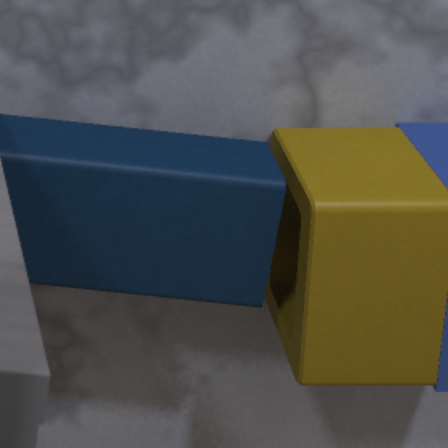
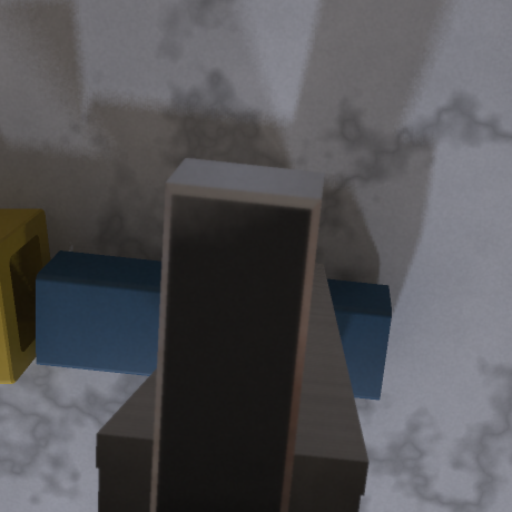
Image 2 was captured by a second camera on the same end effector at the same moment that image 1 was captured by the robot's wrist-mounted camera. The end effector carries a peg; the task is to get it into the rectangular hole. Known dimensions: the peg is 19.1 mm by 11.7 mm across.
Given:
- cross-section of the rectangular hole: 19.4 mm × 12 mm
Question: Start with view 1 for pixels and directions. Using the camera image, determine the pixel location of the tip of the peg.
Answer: (263, 223)
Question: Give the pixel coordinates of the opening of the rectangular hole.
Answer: (284, 251)
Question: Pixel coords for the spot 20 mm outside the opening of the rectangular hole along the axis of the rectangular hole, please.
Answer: (136, 252)
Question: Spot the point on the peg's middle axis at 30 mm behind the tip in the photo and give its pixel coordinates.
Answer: (43, 199)
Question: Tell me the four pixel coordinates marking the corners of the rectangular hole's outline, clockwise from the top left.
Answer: (277, 164), (301, 214), (291, 343), (269, 284)
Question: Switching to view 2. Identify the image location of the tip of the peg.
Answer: (49, 306)
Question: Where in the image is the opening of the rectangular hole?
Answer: (30, 292)
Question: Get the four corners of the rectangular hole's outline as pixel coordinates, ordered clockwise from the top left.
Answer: (8, 258), (38, 232), (49, 322), (21, 354)
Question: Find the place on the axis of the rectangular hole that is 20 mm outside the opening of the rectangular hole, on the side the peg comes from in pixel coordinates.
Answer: (133, 292)
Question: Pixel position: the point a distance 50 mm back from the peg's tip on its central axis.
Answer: (305, 333)
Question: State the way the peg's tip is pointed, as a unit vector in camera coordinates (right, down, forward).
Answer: [-0.99, -0.11, -0.01]
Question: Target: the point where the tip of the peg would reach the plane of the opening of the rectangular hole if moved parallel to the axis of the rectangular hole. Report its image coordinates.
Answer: (35, 306)
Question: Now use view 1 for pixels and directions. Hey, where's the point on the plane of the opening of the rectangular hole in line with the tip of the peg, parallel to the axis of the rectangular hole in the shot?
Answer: (283, 222)
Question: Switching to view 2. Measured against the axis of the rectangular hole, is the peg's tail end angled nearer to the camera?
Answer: no
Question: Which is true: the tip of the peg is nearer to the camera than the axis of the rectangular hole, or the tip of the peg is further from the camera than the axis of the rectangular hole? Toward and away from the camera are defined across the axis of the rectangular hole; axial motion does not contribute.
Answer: further
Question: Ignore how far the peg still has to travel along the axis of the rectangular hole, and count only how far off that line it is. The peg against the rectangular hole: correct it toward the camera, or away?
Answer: toward the camera
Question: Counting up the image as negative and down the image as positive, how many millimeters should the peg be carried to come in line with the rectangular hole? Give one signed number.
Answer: -2.6 mm
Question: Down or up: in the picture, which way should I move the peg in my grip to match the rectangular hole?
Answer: up
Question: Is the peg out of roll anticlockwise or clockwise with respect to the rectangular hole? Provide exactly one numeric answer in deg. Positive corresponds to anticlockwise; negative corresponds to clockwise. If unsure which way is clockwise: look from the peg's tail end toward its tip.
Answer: 0.8
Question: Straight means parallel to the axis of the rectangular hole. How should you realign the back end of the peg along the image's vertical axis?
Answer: Tilt it up
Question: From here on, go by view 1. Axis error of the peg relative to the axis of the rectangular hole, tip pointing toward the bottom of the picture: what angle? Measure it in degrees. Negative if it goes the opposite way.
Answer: 5.9
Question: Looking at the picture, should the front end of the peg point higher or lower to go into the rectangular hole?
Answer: higher
